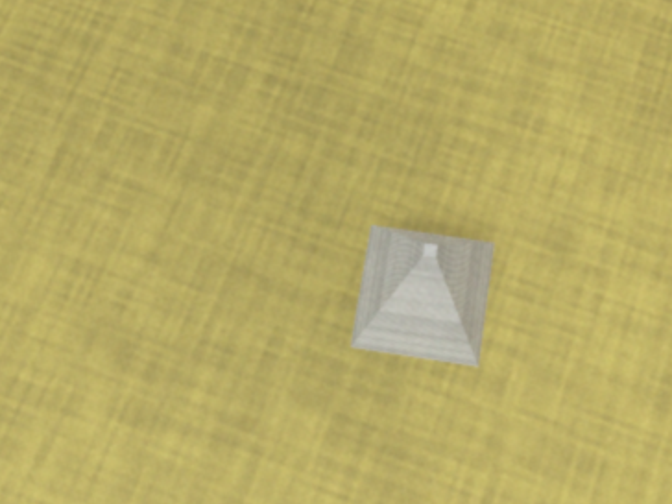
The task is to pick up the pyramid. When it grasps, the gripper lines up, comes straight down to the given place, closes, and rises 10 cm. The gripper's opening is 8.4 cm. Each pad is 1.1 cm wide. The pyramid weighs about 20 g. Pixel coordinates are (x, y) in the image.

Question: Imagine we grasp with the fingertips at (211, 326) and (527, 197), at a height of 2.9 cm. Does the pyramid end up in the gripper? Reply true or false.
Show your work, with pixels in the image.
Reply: Way in: clear.
The fingers overlap it by 1.7 cm from their tips.
They meet a corner or a slope.
That's too steep for friction to hold.
Answer: false
